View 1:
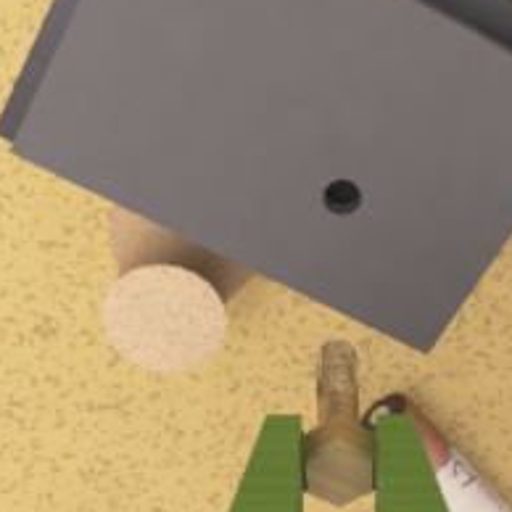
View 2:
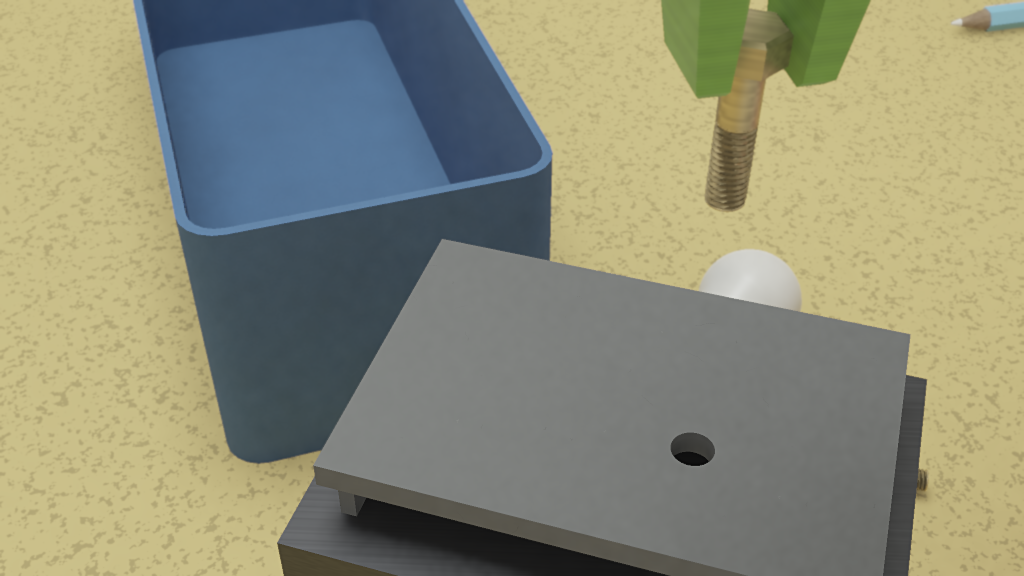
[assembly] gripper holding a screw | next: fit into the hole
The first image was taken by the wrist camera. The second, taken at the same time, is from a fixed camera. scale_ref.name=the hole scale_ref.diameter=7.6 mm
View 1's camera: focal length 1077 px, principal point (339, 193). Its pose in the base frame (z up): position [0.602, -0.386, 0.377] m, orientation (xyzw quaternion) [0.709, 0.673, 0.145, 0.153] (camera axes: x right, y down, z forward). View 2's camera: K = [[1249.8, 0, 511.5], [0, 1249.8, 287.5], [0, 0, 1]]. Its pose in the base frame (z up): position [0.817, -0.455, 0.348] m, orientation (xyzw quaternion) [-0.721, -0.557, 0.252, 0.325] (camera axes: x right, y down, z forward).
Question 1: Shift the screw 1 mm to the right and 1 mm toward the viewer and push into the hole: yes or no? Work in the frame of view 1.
Yes. It's already straight, so go ahead.
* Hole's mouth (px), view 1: (342, 197)
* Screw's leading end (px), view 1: (337, 354)
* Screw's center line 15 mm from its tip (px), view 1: (338, 415)
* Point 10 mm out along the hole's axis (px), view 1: (342, 219)
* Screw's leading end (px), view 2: (724, 200)
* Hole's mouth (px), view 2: (692, 449)
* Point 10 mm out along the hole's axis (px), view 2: (698, 408)
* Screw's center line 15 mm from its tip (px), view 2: (738, 110)
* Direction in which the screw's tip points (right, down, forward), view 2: [-0.01, 0.75, 0.66]
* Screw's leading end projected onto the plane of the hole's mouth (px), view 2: (689, 454)
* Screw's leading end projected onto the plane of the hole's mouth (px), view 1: (337, 201)
